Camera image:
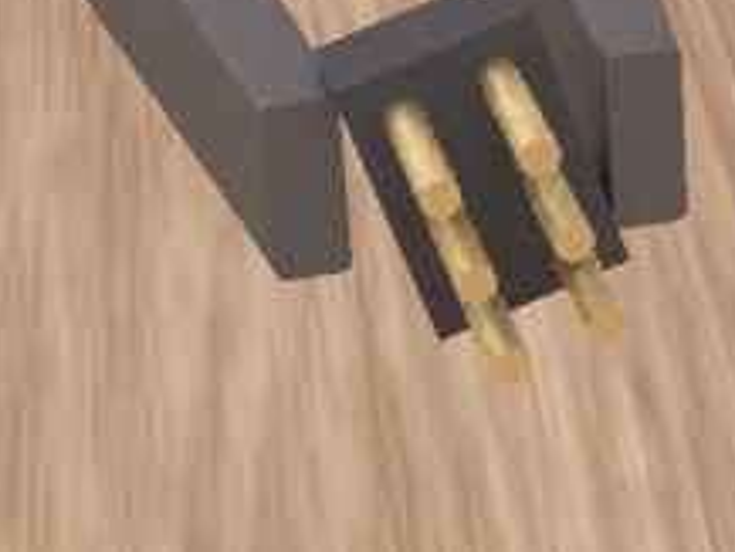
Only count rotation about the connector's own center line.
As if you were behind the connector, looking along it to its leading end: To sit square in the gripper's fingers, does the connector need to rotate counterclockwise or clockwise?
counterclockwise

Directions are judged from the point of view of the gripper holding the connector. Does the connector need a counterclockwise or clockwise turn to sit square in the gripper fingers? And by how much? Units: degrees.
counterclockwise, 17°

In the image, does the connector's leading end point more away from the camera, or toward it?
toward

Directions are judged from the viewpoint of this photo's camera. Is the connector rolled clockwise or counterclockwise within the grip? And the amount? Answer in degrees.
counterclockwise, 17°

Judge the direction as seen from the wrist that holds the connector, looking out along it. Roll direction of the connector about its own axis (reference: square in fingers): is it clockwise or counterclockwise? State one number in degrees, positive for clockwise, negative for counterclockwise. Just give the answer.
17
